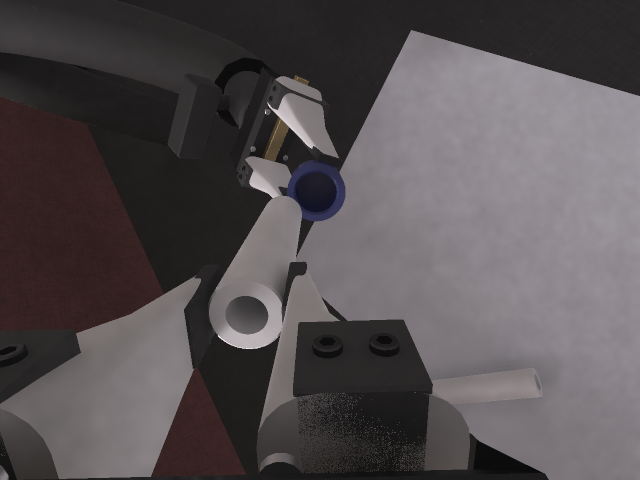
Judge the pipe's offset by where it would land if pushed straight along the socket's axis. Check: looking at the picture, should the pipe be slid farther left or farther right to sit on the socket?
Farther right
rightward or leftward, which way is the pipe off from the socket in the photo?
leftward
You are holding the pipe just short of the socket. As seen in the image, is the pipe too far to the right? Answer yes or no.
No
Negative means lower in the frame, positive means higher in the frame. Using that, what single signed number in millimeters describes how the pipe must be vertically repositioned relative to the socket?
+11.3 mm
